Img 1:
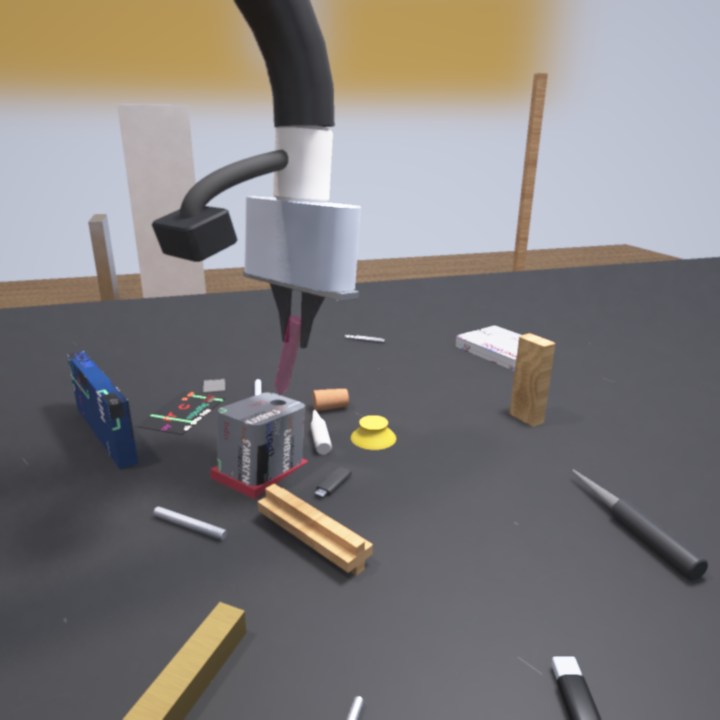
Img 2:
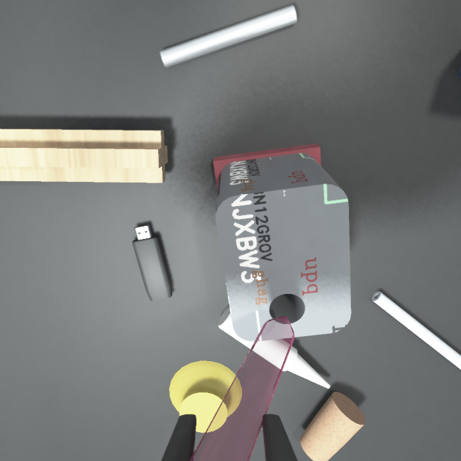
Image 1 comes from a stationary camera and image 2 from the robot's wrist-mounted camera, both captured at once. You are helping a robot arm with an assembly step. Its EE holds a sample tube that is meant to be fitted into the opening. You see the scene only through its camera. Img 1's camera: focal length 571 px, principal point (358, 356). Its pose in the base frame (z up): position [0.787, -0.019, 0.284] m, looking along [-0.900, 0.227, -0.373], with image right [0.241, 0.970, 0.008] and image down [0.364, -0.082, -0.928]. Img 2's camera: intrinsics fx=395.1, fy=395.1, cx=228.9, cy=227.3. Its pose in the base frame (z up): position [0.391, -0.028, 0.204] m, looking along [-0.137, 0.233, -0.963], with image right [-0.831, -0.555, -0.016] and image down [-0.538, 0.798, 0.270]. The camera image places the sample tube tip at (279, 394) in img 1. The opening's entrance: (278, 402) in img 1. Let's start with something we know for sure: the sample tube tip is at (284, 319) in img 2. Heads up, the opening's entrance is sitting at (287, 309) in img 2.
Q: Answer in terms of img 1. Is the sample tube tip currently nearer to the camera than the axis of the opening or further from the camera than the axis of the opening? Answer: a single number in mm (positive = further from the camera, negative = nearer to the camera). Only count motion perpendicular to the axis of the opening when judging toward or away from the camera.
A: -2.2

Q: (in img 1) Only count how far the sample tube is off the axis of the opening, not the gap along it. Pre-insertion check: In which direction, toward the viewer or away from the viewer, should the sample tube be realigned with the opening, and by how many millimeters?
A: Away from the viewer, 2.2 mm

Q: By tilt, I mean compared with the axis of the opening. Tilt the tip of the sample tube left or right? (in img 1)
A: Right

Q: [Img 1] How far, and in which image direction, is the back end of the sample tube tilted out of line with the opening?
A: 8° to the right

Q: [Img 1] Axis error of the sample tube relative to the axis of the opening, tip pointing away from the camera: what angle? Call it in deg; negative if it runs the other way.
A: 19

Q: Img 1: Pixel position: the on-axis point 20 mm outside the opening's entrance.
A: (279, 381)

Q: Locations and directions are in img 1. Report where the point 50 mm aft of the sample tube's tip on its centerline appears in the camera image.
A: (290, 349)

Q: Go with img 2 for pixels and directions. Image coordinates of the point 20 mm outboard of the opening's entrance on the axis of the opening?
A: (294, 340)

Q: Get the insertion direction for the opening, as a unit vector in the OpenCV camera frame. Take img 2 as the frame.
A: [0.00, -0.38, 0.92]

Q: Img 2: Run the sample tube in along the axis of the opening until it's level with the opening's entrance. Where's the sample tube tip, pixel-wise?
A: (281, 307)

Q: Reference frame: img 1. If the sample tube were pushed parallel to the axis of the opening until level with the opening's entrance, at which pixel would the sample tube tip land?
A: (279, 403)
